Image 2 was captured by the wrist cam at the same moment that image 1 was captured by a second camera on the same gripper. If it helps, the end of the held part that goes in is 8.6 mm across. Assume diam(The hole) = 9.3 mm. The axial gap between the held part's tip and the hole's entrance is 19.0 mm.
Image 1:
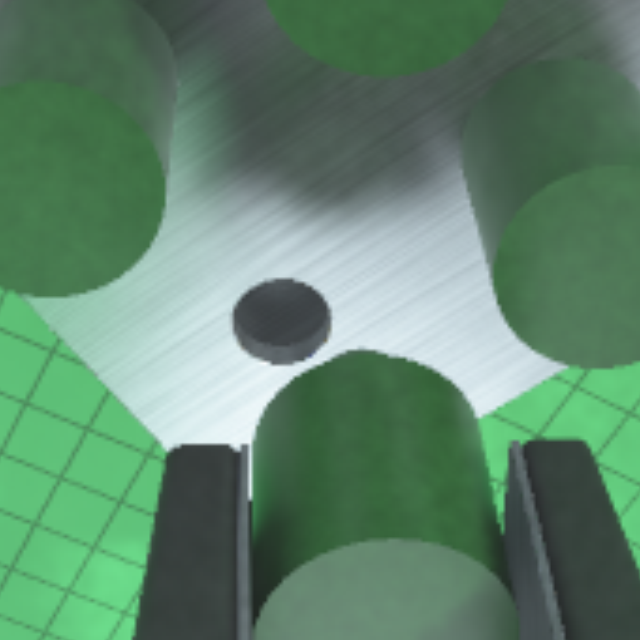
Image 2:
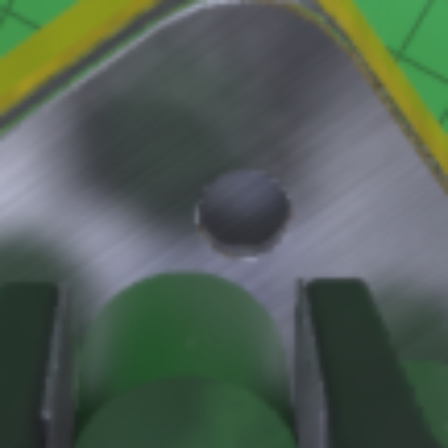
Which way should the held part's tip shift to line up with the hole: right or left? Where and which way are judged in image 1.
Left
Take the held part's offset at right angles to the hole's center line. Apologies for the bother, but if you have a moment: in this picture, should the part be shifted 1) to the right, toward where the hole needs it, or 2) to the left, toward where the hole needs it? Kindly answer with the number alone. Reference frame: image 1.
2
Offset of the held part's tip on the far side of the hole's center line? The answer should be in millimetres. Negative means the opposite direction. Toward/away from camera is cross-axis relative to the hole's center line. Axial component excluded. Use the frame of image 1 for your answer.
-4
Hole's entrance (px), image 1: [281, 322]
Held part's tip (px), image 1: [361, 390]
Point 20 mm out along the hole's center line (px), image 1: [285, 443]
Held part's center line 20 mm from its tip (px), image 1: [376, 540]
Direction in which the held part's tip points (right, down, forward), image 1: [-0.03, -0.63, 0.78]
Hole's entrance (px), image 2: [244, 215]
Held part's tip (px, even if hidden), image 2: [183, 329]
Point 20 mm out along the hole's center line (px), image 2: [252, 286]
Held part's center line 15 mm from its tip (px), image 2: [184, 395]
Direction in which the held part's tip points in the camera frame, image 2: [-0.04, -0.39, 0.92]
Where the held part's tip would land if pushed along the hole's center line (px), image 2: [182, 258]
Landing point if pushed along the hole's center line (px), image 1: [349, 279]
